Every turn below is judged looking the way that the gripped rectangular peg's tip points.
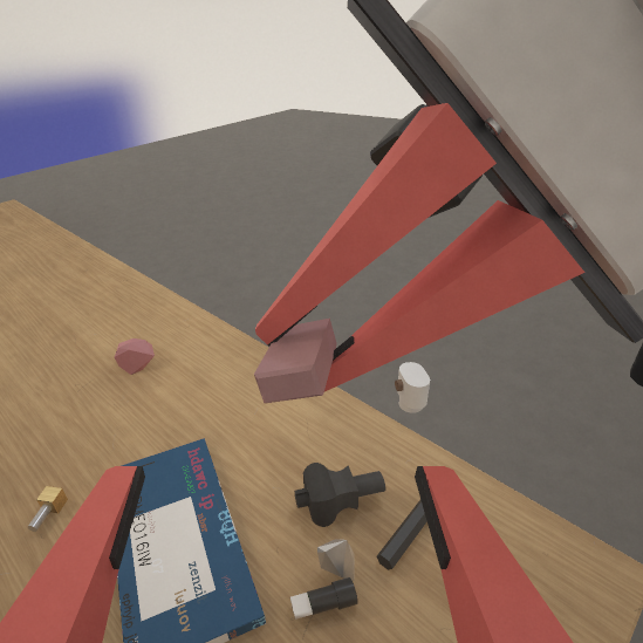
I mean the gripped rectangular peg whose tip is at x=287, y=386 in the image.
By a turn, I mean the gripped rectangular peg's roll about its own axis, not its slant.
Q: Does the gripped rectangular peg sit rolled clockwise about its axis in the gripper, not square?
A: No
